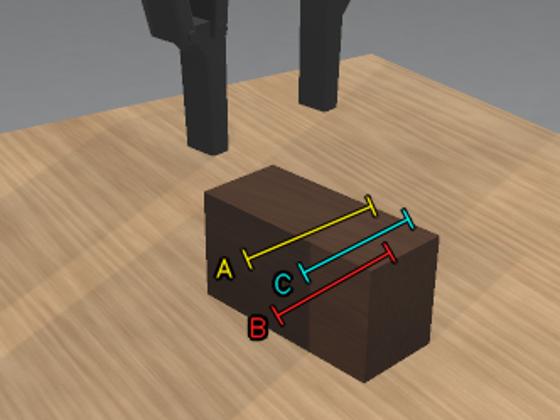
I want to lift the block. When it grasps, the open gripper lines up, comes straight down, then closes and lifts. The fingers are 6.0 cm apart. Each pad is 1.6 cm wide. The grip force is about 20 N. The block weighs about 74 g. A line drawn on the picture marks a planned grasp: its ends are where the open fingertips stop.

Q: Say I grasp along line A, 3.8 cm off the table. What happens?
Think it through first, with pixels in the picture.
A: Open fingertips: (247, 259) and (371, 206)
Way in: clear.
The fingers overlap it by 0.6 cm from their tips.
Width at the pads: 3.4 cm
Once gripped, the pads press on it head-on.
Weight: about 74 g
Center of mass: (315, 266), 0.2 cm horizontally from the middle of where it's gripped
The pads can hold that.
Answer: It's held firmly, and lifts cleanly.
